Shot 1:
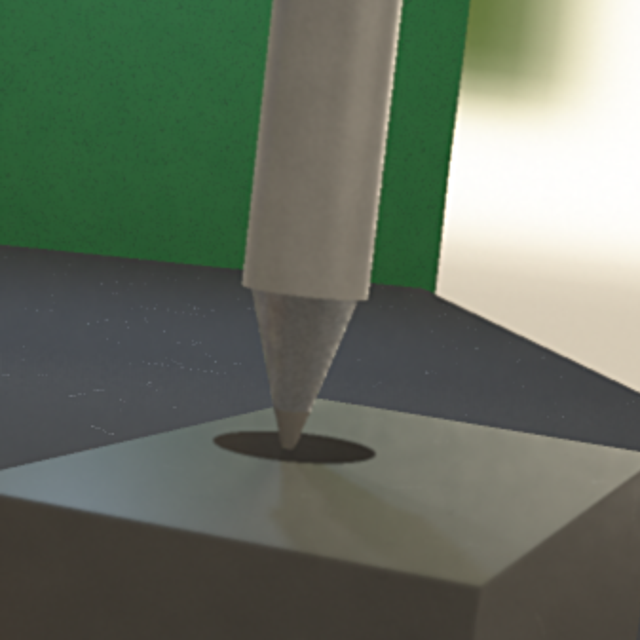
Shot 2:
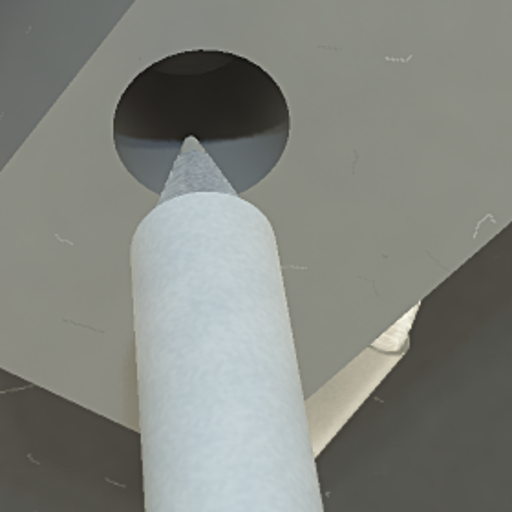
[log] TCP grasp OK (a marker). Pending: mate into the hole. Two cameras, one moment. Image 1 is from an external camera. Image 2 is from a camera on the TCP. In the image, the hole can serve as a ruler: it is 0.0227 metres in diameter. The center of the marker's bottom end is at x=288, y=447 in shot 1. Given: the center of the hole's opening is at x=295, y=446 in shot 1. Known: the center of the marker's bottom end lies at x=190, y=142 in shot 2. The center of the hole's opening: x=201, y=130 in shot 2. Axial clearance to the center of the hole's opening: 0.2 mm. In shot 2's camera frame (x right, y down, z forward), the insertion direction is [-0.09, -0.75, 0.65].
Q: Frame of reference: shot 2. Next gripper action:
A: It's lined up and straight, so push it straight in.
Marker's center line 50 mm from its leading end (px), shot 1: x=328, y=89
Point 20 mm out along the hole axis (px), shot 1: x=311, y=306
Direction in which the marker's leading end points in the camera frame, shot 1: [-0.13, 0.99, 0.08]
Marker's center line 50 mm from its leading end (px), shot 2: x=223, y=425
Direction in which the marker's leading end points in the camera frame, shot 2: [-0.09, -0.75, 0.65]
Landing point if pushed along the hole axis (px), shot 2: x=190, y=141
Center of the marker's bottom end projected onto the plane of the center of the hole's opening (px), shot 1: x=287, y=448
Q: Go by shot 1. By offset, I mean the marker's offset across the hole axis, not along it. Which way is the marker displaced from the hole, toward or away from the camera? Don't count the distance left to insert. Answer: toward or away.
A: toward
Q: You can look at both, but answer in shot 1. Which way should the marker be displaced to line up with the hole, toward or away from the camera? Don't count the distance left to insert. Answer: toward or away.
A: away
